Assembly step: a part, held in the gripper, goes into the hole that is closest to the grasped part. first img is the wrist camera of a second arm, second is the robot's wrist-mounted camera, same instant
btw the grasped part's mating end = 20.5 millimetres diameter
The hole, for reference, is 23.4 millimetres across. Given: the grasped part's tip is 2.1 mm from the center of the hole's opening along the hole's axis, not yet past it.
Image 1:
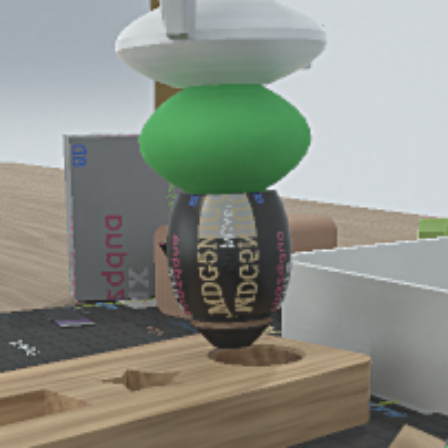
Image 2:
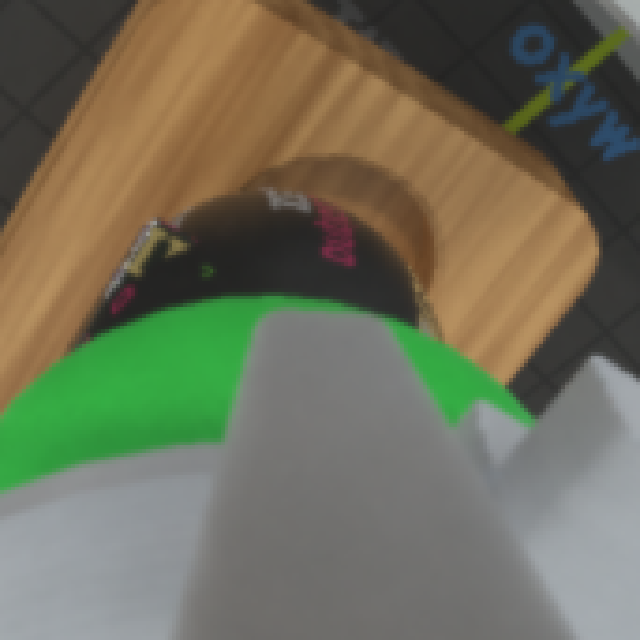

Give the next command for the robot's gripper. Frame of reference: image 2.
Tilt the part's back end 2° right and 2° farther from the camera, pivoting on its leading end. Move the part 6.1 mm right and 1.4 mm farther from the camera. Then guide it straight in.
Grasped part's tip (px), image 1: (232, 345)
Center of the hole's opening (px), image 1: (256, 354)
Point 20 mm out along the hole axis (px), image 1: (256, 276)
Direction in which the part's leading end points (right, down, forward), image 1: [0.04, 0.97, 0.25]
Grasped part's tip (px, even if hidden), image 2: (265, 274)
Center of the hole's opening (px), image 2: (325, 269)
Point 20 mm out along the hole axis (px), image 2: (344, 367)
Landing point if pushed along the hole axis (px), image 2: (264, 265)
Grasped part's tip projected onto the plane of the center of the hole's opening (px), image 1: (232, 353)
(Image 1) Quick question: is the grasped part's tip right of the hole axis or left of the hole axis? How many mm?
Left, 6.0 mm
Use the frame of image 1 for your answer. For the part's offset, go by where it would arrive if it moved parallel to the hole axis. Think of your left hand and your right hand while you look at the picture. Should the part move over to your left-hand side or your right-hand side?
It should move over to the right-hand side.
